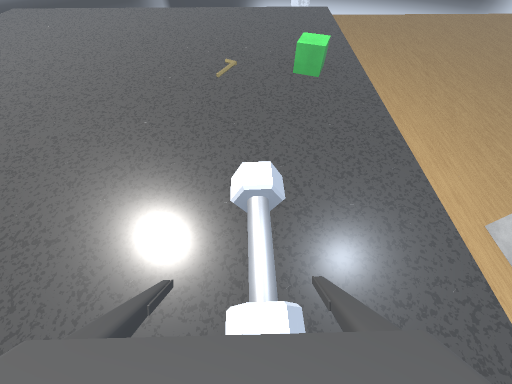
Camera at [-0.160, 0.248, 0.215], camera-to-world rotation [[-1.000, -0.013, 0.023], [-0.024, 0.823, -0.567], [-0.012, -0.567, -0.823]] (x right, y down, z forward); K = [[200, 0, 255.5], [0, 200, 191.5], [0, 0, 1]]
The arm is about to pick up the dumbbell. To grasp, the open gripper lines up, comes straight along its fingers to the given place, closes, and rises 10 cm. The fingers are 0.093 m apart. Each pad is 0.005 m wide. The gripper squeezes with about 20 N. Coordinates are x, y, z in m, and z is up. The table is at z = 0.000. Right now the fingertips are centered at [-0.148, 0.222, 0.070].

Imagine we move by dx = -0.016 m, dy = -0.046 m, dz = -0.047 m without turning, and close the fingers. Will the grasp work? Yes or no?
Yes

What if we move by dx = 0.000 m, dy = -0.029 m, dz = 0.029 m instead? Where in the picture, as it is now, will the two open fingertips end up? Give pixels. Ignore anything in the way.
[169, 224] and [315, 221]

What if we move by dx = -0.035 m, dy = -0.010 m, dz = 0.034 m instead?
[219, 253] and [386, 248]

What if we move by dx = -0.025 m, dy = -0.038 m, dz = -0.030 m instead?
[223, 244] and [326, 241]

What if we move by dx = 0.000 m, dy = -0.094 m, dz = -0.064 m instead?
[212, 209] and [289, 207]

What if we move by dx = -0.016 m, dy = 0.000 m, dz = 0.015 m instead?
[191, 279] and [344, 275]

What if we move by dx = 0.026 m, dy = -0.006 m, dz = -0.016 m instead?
[148, 278] and [271, 275]

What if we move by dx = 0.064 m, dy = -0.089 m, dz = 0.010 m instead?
[123, 172] and [228, 169]

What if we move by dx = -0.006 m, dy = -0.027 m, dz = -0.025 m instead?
[199, 254] and [308, 252]
